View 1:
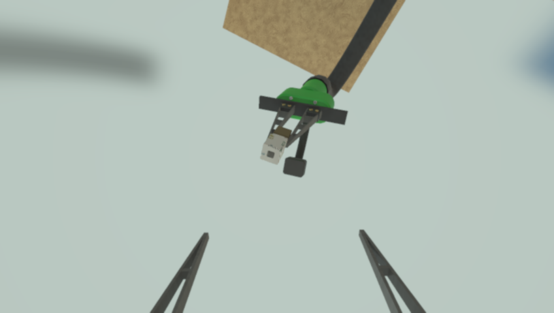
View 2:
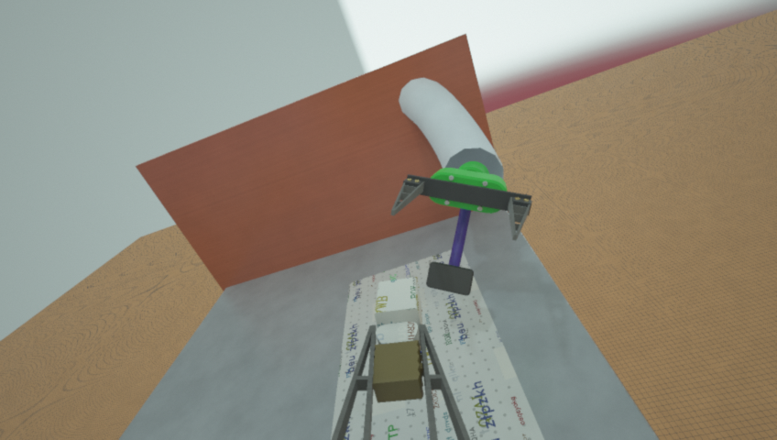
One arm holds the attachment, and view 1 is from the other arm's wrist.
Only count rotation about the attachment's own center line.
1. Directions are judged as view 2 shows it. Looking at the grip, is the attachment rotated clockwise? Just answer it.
no
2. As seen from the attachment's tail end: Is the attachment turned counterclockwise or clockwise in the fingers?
counterclockwise
